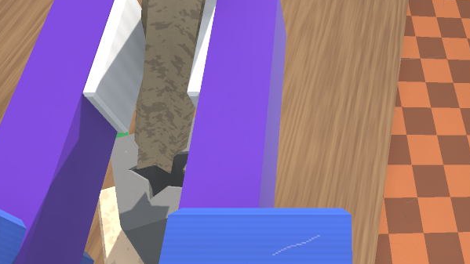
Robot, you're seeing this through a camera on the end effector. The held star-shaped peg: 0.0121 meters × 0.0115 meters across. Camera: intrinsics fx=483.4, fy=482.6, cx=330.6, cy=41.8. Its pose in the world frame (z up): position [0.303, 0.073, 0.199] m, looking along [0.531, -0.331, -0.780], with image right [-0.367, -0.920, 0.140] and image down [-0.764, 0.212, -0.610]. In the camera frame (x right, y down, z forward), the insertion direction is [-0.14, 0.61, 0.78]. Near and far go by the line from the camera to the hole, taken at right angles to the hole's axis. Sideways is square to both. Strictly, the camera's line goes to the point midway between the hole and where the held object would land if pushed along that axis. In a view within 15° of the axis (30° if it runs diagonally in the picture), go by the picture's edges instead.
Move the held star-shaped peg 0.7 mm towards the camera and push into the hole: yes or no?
No. Swing the held star-shaped peg's tail end 11° left, pivoting on its tip. Twist it 22° counterclockwise, as seen from its tail end. Then make that move, and guide it straight in.
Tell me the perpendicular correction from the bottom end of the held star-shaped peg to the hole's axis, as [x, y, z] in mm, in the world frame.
[-0.7, 0.0, 0.0]
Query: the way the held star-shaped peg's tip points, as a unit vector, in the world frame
[0.01, 0.19, -0.98]
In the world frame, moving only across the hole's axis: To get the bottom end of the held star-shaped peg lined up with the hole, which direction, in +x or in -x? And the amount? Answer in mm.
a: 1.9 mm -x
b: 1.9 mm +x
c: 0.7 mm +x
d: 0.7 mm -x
d
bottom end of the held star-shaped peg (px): [158, 151]
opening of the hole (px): [164, 169]
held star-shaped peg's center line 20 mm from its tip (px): [165, 106]
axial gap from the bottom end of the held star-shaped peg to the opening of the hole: 8.9 mm
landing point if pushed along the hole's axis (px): [163, 166]
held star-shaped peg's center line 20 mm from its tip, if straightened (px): [145, 109]
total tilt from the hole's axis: 11°
